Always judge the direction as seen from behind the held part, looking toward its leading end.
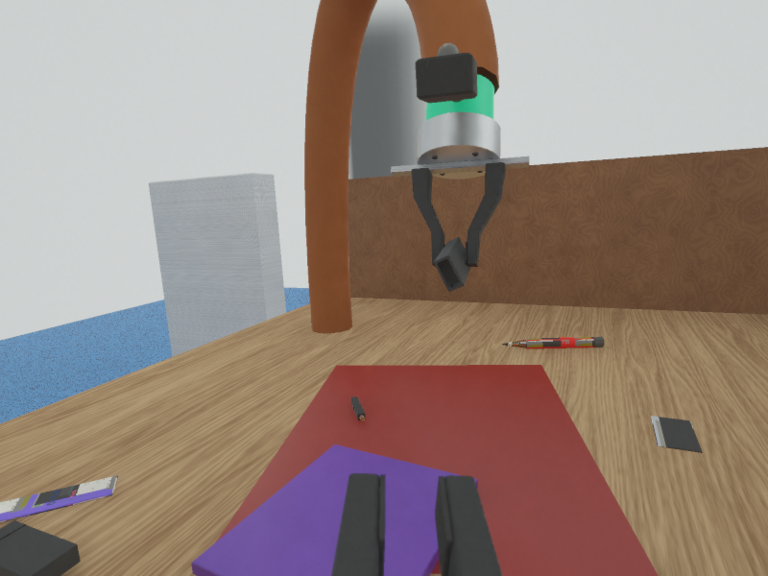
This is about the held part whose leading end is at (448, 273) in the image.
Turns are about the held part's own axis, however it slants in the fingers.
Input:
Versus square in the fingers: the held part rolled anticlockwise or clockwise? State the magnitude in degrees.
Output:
Clockwise, 24°
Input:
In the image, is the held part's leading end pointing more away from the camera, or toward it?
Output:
Toward
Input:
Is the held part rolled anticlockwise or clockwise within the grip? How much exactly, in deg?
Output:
Clockwise, 24°
